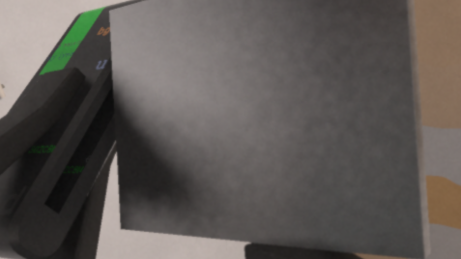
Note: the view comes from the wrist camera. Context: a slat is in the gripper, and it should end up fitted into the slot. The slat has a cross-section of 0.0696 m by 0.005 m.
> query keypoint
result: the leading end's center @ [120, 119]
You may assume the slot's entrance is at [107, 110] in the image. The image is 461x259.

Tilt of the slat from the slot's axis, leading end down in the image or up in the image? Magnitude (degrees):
Down, 0.4 degrees
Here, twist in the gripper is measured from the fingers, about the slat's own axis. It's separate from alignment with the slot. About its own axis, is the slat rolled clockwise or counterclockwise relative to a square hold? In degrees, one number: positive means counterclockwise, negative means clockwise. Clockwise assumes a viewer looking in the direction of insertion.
-2.2
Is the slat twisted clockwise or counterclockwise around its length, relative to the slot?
Counterclockwise
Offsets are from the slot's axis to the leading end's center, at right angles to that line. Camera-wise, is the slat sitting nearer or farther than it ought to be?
farther
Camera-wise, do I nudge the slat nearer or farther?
nearer
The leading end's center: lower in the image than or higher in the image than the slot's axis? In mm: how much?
Lower, 3.0 mm
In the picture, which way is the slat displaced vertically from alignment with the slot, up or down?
Down
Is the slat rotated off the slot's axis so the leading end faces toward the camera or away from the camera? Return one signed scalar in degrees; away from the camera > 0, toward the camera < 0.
3.7
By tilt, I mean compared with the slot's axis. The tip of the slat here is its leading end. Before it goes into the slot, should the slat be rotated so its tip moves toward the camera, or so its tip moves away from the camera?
It should be rotated so its tip moves toward the camera.
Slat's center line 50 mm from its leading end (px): [247, 107]
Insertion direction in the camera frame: [-0.86, 0.06, 0.51]
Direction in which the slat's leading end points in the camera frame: [-0.82, 0.06, 0.56]
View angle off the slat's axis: 40.6 degrees
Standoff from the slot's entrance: 2.3 mm
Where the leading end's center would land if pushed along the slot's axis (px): [115, 119]
